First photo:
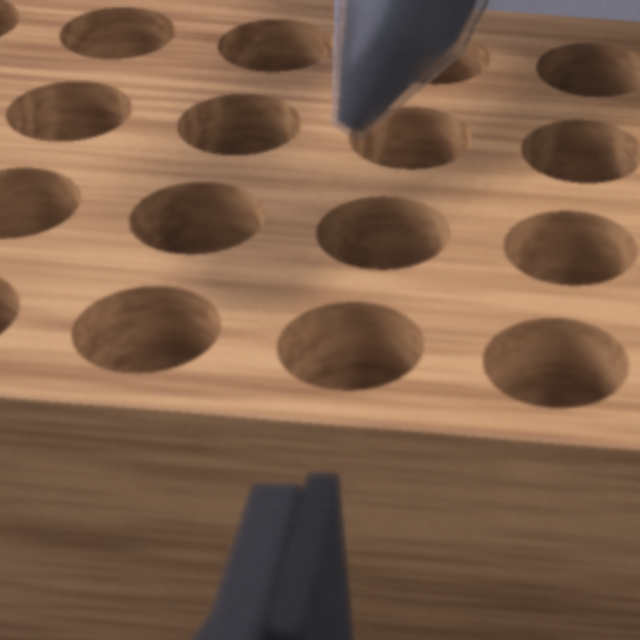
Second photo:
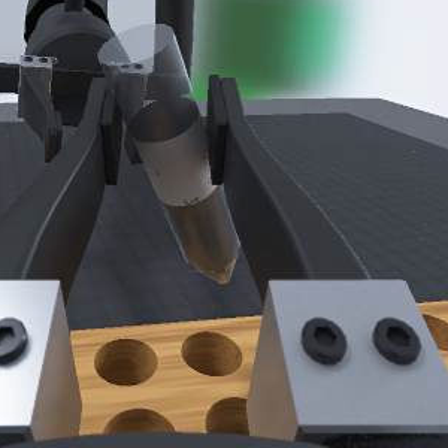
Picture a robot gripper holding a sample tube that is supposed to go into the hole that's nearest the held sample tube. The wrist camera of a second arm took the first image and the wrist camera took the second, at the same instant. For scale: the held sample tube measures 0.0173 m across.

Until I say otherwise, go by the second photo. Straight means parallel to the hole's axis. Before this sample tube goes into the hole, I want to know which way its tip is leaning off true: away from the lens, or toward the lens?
Away from the lens
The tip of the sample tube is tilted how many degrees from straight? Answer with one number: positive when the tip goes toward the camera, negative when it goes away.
-25°
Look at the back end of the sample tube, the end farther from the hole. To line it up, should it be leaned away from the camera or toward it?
Away
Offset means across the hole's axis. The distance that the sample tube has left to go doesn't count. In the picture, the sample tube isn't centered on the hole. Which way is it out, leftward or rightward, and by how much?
Rightward, 1.4 mm
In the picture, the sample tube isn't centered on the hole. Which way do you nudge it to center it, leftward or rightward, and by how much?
Leftward, 1.4 mm
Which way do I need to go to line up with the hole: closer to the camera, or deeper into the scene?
Deeper into the scene.
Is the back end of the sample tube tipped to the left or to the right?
left
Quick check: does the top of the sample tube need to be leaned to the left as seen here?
No.
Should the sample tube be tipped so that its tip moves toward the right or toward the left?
Its tip should move toward the left.
